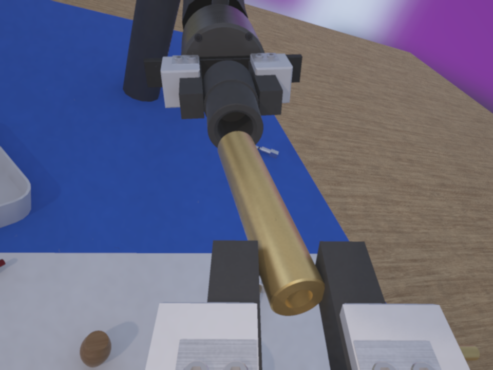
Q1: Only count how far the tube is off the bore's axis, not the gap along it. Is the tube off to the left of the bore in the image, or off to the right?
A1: It's off to the left.

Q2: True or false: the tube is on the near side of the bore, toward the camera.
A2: True

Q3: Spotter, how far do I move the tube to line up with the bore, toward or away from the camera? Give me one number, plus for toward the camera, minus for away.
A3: -6.9 mm

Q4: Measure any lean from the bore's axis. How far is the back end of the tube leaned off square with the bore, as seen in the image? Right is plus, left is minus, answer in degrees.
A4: 7°

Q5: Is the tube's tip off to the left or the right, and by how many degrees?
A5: The left, 7°

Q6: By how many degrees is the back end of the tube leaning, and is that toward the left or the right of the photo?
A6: 7°, toward the right.
